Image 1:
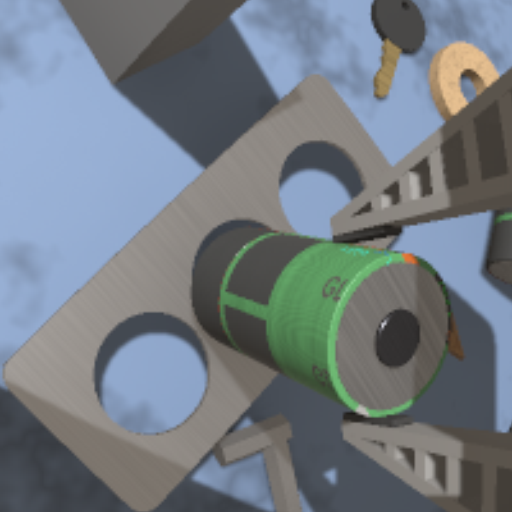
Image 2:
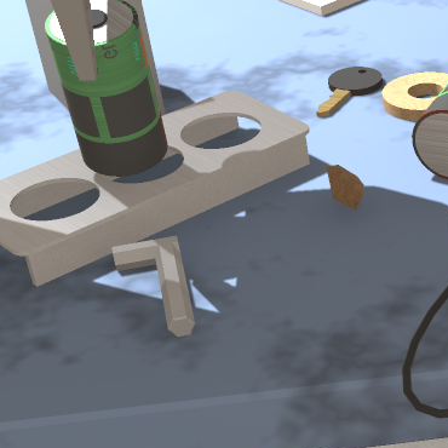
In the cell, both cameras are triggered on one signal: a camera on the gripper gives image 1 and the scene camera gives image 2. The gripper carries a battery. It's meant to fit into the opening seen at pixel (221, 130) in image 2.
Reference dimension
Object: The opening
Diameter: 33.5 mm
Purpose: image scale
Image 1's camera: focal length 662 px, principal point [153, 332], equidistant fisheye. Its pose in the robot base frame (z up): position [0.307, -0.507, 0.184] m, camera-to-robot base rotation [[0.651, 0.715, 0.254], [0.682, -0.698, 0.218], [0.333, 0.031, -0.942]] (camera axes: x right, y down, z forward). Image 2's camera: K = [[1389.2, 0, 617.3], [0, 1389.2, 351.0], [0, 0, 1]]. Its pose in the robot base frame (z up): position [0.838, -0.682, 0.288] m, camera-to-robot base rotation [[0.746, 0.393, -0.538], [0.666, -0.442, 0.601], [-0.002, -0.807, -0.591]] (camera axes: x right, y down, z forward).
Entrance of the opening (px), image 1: [325, 193]
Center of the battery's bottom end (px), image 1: [245, 287]
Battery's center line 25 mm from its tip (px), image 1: [296, 304]
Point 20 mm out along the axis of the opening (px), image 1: [365, 182]
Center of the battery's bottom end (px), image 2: [125, 150]
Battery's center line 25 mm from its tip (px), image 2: [112, 99]
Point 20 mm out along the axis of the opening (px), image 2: [212, 86]
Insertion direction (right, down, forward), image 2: [0.00, 0.81, 0.59]
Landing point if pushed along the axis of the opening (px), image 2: [129, 167]
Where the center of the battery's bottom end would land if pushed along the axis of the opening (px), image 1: [233, 288]
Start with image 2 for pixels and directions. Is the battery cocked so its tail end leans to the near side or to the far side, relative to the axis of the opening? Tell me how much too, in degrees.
Near side, 11°
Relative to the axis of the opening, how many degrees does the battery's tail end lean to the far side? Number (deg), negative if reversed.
-11
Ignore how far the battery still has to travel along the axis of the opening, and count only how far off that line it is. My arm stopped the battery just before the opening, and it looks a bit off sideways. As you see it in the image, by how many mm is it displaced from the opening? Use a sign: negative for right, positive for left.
+38.7 mm
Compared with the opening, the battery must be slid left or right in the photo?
Right
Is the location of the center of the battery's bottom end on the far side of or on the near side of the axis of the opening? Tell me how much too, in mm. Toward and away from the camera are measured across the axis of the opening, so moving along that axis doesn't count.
Near side, 20.5 mm
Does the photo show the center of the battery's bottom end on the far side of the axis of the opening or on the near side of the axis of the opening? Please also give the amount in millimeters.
Near side, 20.5 mm
